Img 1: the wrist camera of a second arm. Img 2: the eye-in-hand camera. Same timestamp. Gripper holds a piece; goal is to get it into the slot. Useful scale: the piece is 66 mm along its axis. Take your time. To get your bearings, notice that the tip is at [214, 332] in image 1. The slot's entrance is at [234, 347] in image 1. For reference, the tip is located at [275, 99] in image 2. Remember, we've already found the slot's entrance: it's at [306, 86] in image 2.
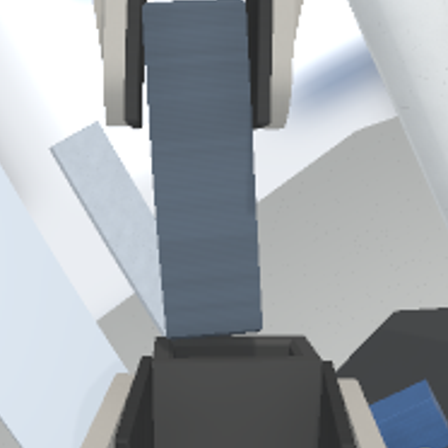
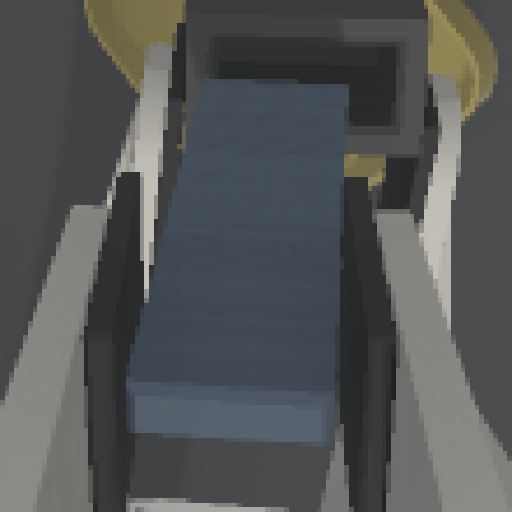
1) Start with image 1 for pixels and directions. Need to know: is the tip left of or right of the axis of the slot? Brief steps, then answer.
Tip at [214, 332], slot at [234, 347]
Gap along the axis ≈ 3.5 mm
Pushed straight in, it lands at [213, 349]
Its miss has a component of 20.0 px left
Scale that way ≈ 4.87 px/mm
Offset = 20.0 / 4.87 = 4.1 mm
Answer: left
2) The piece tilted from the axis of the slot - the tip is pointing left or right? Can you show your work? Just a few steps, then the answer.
Tip at [214, 332]
50 mm back along its center line: [197, 81]
If it were straight, that would be at [216, 82]
The difference has a component of 18.7 px left
At about 5.14 px/mm, that's 18.7 / 5.14 = 3.6 mm
Its back end leans asin(3.6 / 50) = 4° that way, so its tip points right
Answer: right
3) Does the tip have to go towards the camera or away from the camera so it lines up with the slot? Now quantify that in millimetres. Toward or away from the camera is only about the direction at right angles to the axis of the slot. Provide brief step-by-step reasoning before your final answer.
Image 1: tip at [214, 332], slot at [234, 347]
Image 2: tip at [275, 99], slot at [306, 86]
Let g be the gap along the axis, d the offset away from image 1's camera, and s the offset to the right in image 1
s ≈ -4.1 mm
In image 1 it looks 3.1 mm out along the axis: 0.96 g + 0.27 d = 3.1
In image 2 it looks 1.4 mm out along the axis: 0.36 g - 0.91 d + 0.19 s = 1.4
Solving: g = 3.5 mm, d = -1.0 mm
Answer: away, 1.0 mm
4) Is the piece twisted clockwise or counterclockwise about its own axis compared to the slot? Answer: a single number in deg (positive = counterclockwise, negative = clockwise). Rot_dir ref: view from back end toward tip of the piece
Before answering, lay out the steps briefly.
Across its tip, its midline runs from [171, 336] to [256, 328]
Matched to the slot, that would run from [171, 335] to [256, 328]
So it's rolled about 1° counterclockwise
Answer: 1
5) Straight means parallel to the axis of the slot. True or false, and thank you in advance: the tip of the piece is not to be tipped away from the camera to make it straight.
True
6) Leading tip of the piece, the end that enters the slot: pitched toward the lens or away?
Away
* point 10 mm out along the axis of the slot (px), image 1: [234, 300]
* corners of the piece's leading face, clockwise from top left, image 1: [171, 332], [254, 325], [257, 332], [171, 340]
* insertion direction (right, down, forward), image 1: [-0.02, 1.00, 0.10]
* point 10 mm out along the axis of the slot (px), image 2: [309, 113]
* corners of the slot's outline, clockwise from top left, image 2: [216, 42], [399, 47], [393, 128], [214, 123]
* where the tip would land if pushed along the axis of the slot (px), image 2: [275, 90]
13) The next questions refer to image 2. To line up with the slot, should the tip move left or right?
right
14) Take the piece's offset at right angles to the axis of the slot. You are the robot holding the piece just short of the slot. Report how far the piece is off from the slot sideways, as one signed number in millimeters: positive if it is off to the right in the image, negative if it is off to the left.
-4.2 mm
